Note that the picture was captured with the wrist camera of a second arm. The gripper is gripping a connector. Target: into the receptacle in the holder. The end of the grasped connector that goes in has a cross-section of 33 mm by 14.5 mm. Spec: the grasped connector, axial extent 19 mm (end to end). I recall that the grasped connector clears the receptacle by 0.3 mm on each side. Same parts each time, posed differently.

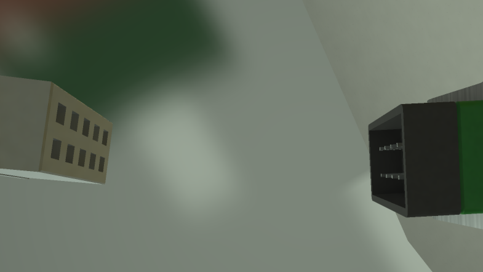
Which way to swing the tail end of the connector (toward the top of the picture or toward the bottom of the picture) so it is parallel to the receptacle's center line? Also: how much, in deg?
Down, 9°

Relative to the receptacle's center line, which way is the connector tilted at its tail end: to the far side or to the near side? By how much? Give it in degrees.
Near side, 7°

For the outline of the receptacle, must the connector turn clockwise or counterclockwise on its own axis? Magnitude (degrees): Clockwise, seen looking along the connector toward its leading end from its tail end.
Clockwise, 6°
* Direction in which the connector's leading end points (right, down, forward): [0.98, 0.10, 0.16]

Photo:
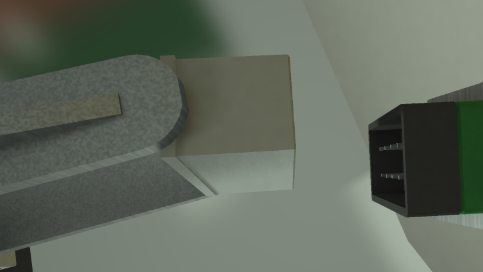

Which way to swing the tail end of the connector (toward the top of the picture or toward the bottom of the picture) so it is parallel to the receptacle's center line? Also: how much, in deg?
0°

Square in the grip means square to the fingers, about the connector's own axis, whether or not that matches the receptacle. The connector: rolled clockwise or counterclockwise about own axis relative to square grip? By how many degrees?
0°

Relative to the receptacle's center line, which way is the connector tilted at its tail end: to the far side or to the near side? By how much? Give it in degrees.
Near side, 3°

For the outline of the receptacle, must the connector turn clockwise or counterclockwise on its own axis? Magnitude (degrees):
Clockwise, 13°
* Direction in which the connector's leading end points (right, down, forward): [1.00, -0.06, 0.07]

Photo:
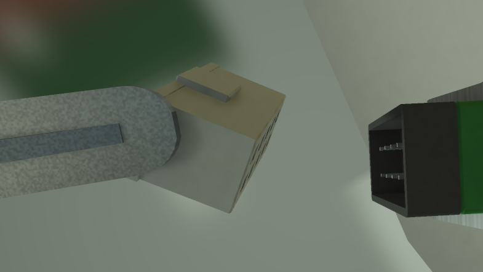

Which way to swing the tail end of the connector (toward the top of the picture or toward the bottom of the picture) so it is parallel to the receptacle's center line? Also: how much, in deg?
Down, 25°

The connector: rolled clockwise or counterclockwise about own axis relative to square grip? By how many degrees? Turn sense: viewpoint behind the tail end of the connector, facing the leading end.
Clockwise, 14°

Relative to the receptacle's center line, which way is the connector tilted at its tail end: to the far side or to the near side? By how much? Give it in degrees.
Near side, 2°

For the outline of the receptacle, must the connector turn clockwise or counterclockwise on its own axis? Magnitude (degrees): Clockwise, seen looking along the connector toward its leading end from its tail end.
Counterclockwise, 23°
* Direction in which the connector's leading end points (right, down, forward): [0.93, 0.37, 0.07]

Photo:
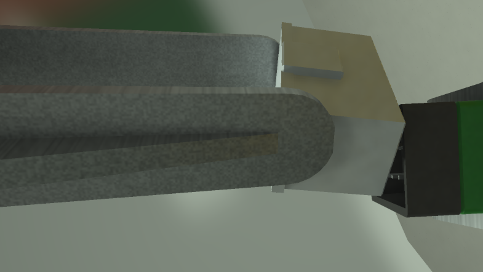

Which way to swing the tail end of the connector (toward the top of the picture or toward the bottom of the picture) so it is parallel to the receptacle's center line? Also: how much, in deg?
Down, 8°

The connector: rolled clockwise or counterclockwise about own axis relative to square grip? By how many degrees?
Clockwise, 12°

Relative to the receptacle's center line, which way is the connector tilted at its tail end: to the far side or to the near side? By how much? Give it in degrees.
Near side, 6°

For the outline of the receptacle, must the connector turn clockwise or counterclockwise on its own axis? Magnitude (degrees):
Counterclockwise, 38°
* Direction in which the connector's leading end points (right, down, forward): [0.99, 0.08, 0.13]

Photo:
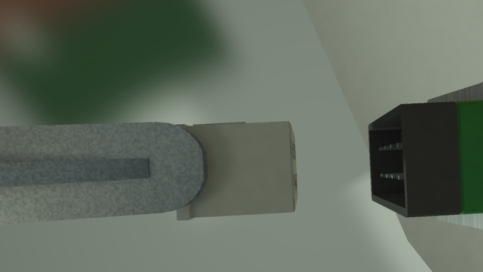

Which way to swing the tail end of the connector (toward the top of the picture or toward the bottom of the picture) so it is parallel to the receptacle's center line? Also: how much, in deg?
0°

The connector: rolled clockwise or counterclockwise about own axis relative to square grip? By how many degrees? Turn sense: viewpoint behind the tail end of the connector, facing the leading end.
0°

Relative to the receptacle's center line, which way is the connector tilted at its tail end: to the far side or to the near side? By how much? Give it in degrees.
0°

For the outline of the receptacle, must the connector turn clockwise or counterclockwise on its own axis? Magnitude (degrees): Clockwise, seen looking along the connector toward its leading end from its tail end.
0°
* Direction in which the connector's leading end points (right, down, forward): [1.00, -0.05, 0.02]
